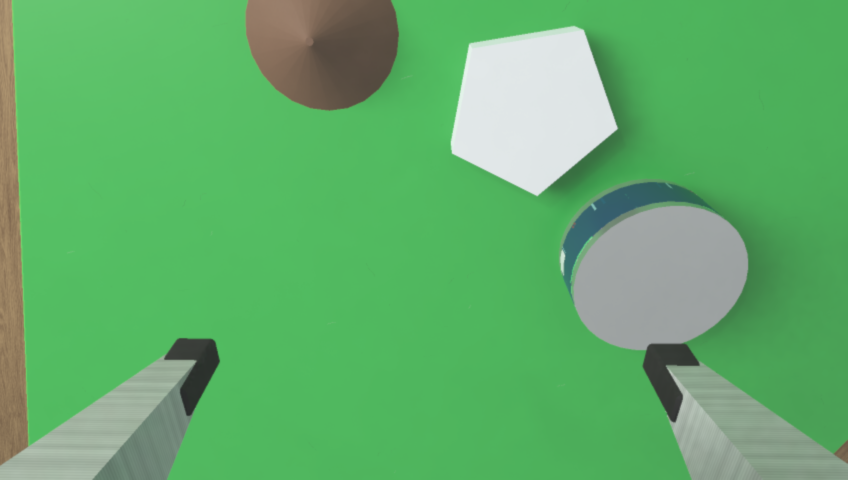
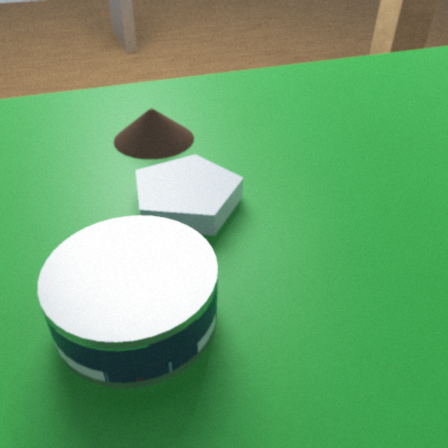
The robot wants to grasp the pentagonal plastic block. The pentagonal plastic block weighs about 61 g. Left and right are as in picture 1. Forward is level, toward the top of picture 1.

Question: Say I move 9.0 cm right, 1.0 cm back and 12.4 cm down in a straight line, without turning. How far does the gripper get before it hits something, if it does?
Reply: All the way
